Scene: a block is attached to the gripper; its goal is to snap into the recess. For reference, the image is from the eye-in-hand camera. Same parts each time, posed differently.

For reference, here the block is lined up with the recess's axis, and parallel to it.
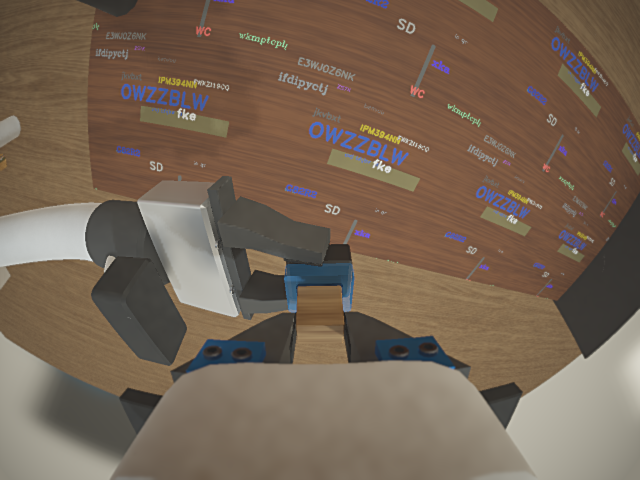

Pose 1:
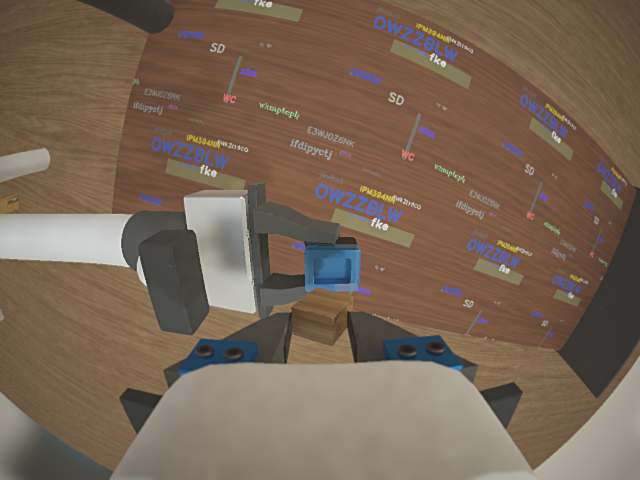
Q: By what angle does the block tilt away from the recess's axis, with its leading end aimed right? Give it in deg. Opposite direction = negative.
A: +27

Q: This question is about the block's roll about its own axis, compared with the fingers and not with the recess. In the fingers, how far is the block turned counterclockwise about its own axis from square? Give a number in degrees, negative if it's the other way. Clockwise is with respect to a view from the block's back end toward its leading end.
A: -1

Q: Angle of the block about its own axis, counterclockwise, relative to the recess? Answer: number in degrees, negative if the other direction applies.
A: +1

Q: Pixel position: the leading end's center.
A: [333, 304]

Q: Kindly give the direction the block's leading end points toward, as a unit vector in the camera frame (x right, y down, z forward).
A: [0.46, -0.23, 0.85]

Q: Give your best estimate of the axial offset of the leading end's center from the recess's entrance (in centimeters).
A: 2.99 cm

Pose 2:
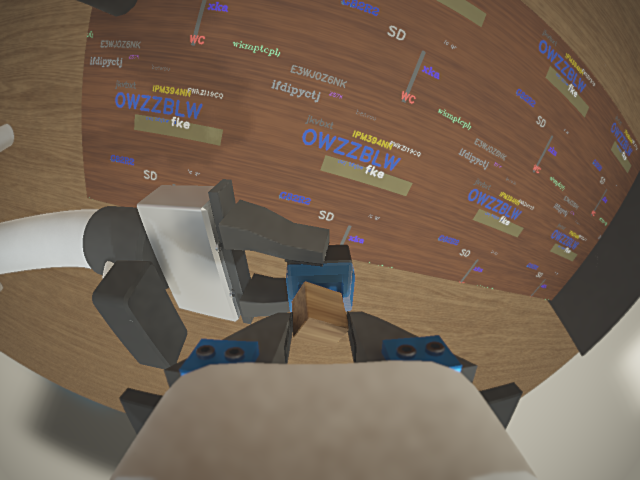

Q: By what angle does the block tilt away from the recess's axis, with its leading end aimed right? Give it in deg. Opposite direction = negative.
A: -3

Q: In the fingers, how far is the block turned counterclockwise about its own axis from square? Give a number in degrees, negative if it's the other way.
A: -29

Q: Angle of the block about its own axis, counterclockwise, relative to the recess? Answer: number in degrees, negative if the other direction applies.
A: -29

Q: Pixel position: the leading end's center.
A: [316, 297]

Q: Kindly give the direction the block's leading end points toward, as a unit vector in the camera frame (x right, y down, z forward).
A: [-0.09, -0.54, 0.84]

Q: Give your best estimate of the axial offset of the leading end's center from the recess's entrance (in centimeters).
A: 0.14 cm

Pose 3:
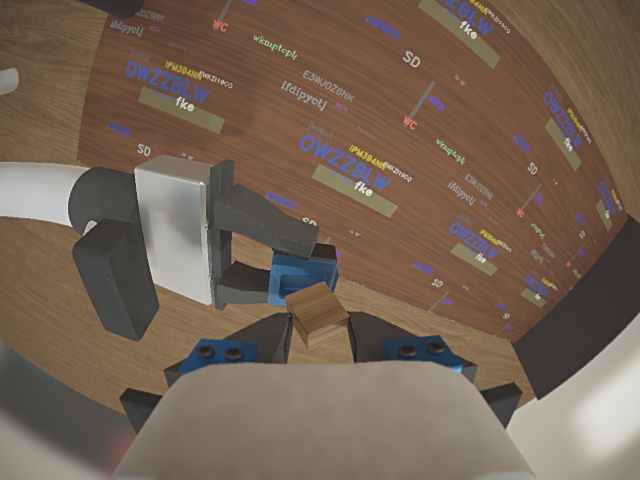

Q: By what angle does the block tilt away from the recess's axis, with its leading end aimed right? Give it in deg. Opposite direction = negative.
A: -28

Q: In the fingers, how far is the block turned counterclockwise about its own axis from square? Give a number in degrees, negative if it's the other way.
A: -2

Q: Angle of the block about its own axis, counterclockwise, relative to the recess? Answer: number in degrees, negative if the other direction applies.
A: +11

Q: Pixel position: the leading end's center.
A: [305, 297]

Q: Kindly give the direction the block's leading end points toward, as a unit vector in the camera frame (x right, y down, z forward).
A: [-0.47, -0.58, 0.67]

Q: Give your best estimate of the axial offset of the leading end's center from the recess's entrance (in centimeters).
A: 0.53 cm

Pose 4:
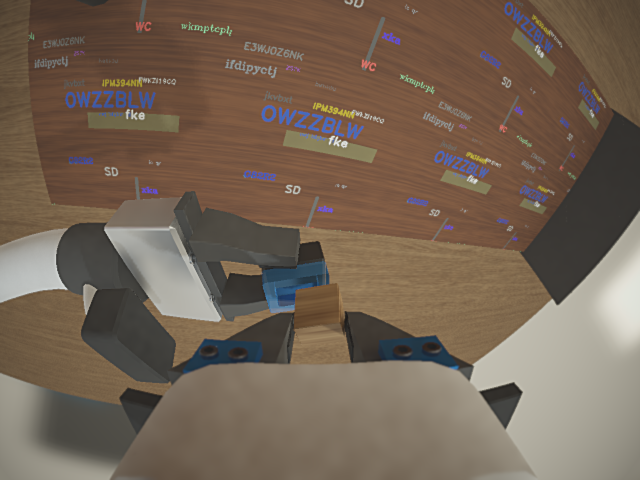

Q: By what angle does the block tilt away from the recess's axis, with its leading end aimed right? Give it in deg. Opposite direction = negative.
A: +10

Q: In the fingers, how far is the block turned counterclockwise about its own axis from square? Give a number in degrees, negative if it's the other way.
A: +12

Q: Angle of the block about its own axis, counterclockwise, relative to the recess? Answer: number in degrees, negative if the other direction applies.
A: +11

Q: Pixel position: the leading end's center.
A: [319, 296]

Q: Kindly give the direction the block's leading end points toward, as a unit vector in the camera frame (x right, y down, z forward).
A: [0.00, -0.61, 0.80]

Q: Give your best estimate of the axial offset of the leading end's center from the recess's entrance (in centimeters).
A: 0.58 cm

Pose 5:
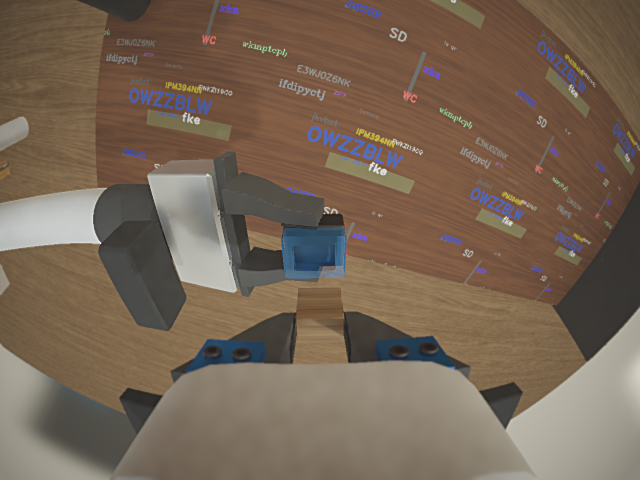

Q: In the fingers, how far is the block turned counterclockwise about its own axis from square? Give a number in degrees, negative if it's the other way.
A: 0

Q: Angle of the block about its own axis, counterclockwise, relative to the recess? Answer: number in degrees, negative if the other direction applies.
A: 0

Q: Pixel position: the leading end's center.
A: [319, 299]

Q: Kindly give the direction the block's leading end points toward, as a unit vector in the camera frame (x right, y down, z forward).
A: [0.00, -0.42, 0.91]

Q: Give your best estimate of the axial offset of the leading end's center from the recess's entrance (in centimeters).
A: 1.73 cm

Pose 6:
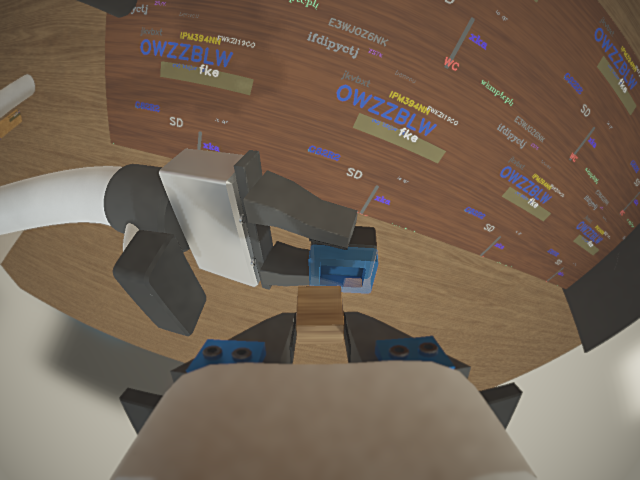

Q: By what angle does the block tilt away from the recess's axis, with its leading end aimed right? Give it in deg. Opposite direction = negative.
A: -5

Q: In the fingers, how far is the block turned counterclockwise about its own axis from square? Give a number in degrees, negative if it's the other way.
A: 0

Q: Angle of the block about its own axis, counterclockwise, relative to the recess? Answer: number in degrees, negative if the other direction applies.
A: +1

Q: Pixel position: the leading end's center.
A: [319, 296]

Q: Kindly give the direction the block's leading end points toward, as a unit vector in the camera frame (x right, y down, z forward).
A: [0.00, -0.61, 0.80]

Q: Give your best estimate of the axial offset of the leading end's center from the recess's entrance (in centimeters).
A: 0.88 cm

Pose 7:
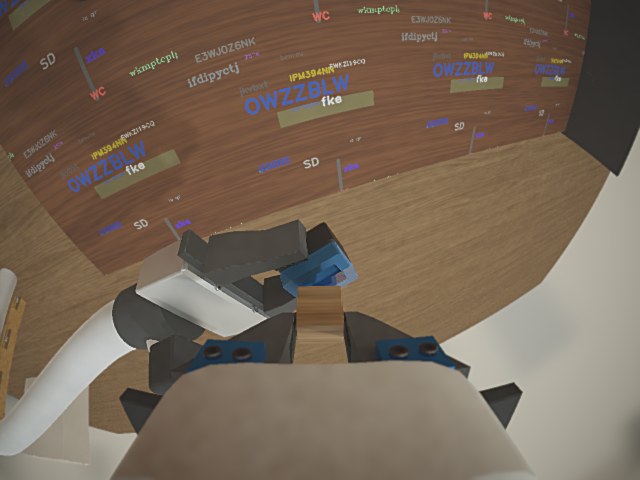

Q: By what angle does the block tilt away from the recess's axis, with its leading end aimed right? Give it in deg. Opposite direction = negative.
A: +15

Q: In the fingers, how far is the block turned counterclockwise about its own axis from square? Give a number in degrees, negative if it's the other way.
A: 0

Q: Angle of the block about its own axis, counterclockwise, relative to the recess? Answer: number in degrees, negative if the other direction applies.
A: -28

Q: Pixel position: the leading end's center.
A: [319, 296]

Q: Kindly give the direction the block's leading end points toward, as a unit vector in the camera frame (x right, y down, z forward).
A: [0.00, -0.61, 0.80]

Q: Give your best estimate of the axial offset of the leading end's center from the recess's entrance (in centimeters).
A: 0.71 cm
